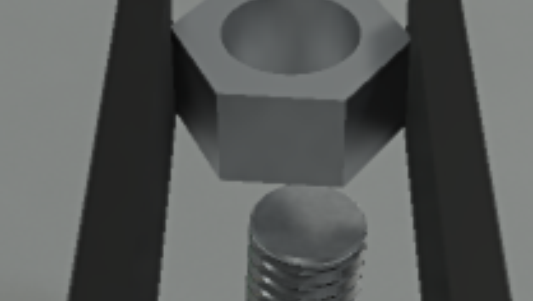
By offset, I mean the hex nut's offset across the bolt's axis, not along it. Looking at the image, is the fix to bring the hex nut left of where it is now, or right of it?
The fix is to bring it right.

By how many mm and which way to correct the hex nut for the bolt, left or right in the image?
1.9 mm right

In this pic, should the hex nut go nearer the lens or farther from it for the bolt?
Nearer

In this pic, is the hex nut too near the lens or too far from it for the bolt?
Too far

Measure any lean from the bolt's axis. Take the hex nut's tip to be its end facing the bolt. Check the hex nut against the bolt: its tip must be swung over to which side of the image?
Left

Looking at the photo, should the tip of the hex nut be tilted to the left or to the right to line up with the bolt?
To the left.

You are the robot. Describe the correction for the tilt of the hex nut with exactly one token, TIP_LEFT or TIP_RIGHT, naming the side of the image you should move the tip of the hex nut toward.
TIP_LEFT
